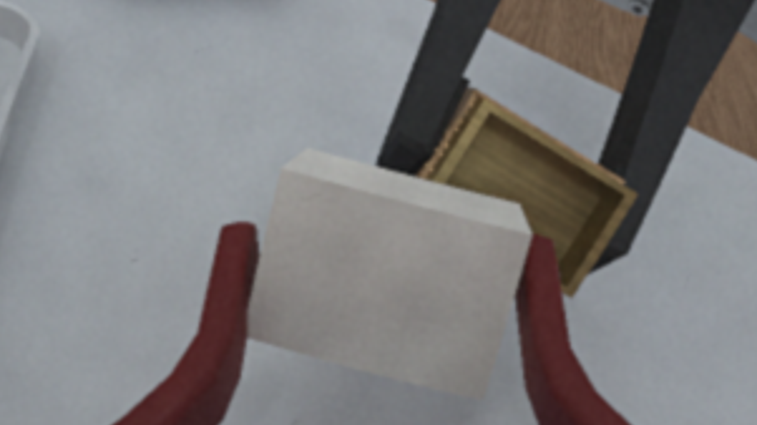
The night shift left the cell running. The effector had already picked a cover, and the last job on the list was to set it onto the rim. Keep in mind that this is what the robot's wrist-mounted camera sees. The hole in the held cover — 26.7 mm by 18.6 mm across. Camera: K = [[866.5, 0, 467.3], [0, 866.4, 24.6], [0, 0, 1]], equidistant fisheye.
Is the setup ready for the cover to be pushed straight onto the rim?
No. Tilt the cover's tail end 3.0 deg right, pivoting on its leading end. Twist it 17.3 deg clockwise, as seen from its tail end. Shift the cover 18.7 mm right and 6.2 mm up in the image. Then guide it straight on.

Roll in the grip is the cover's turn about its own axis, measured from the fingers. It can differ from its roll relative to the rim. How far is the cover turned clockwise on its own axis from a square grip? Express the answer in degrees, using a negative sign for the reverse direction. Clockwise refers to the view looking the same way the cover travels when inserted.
12.2
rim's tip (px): (529, 201)
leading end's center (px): (393, 250)
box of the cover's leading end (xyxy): [273, 147, 519, 346]
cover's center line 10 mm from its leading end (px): (388, 269)
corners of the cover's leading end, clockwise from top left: (308, 147), (519, 203), (478, 346), (273, 292)
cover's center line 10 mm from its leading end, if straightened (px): (392, 267)
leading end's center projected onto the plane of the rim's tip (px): (394, 246)
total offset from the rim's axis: 19.7 mm
